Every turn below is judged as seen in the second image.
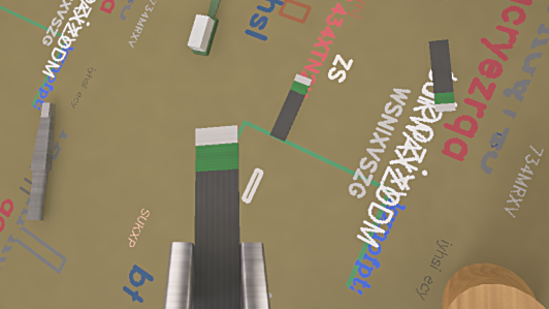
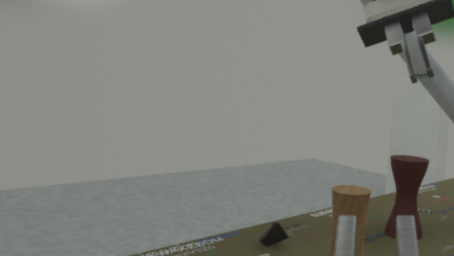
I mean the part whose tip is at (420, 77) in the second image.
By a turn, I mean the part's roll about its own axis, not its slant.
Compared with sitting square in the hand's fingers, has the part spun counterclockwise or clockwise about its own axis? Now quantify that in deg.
Clockwise, 17°
